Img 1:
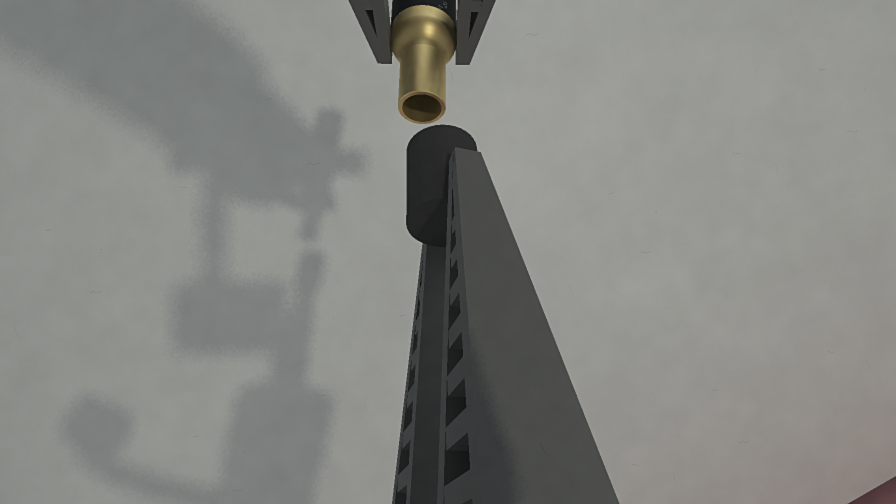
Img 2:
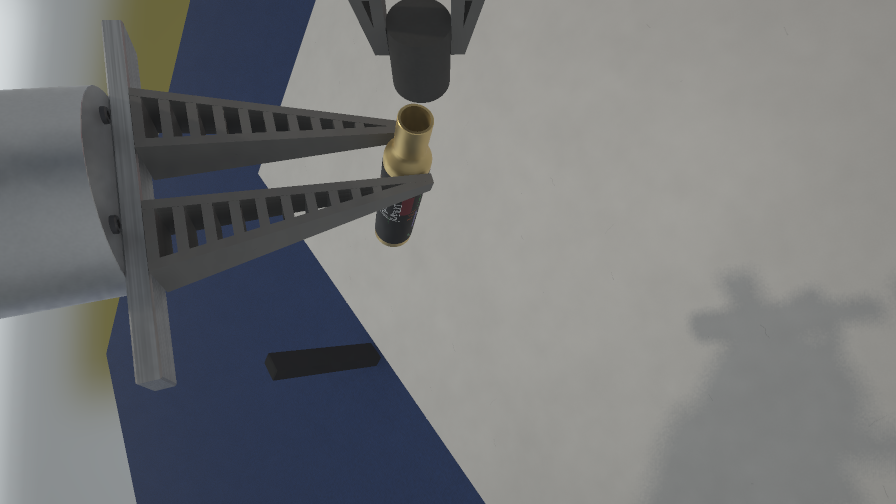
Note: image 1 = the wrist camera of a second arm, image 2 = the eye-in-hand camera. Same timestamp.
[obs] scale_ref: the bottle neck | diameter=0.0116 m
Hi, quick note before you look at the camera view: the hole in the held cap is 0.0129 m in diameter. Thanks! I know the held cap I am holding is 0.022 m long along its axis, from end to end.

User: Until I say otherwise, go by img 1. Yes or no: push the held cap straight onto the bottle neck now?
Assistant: No. Tilt the held cap's back end 2 deg to the left and 10 deg further from the camera, pivoting on its leading end. Shift the held cap 4.9 mm to the left and 1.5 mm nearer to the camera. Then slide it straight on.
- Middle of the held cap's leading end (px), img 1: (441, 151)
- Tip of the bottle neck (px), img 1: (421, 108)
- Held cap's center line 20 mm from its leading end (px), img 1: (445, 217)
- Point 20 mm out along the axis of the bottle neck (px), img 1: (420, 177)
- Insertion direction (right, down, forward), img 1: [-0.01, -0.90, 0.43]
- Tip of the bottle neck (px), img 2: (415, 118)
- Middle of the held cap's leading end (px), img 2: (421, 80)
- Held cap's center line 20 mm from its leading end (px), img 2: (418, 26)
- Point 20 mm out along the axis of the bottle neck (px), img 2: (424, 74)
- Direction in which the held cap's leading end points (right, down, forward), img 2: [-0.02, 0.35, 0.94]
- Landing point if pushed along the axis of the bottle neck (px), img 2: (416, 105)
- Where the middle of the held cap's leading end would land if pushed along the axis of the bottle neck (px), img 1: (441, 113)
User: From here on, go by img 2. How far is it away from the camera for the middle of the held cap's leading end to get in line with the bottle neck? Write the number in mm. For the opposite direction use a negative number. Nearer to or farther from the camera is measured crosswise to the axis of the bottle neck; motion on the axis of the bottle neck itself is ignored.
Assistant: -5.1
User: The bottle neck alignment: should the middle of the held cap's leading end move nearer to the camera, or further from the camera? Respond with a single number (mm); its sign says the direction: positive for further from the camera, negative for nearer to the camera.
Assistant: -5.1
